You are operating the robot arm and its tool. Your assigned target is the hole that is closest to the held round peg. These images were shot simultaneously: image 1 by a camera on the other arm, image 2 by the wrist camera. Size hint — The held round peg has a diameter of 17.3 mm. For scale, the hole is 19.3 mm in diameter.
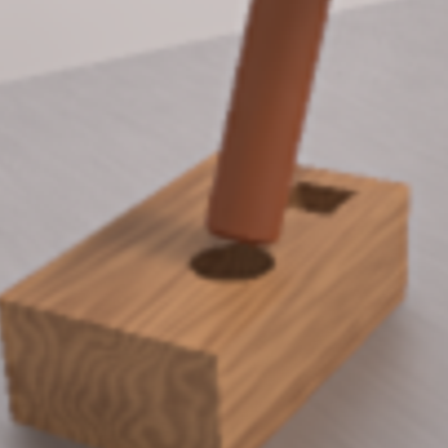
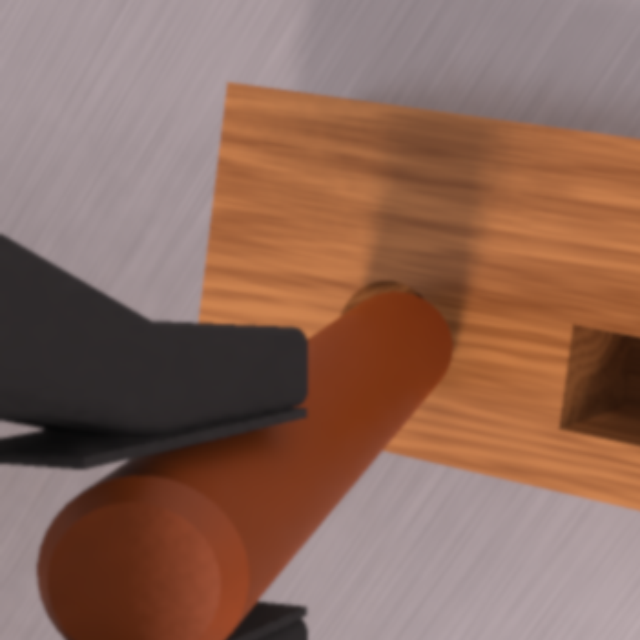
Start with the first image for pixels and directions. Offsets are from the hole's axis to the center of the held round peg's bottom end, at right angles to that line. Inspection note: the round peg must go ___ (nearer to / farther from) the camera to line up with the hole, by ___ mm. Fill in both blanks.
Nearer to, 4.3 mm

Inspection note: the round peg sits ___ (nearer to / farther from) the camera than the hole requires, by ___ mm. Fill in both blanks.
Farther from, 4.3 mm

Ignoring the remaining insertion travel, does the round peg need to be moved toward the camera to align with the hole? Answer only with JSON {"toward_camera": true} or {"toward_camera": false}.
{"toward_camera": true}

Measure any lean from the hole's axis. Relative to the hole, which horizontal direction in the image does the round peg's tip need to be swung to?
Right

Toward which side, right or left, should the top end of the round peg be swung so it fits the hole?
left

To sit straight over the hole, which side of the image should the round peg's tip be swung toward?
Right

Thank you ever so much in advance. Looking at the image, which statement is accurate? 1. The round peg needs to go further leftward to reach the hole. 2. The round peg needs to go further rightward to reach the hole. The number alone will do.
1

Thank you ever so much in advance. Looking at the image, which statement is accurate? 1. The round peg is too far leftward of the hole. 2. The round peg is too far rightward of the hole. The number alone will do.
2

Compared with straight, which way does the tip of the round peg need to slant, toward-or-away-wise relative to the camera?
Away from the camera

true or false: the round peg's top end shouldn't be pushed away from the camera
true
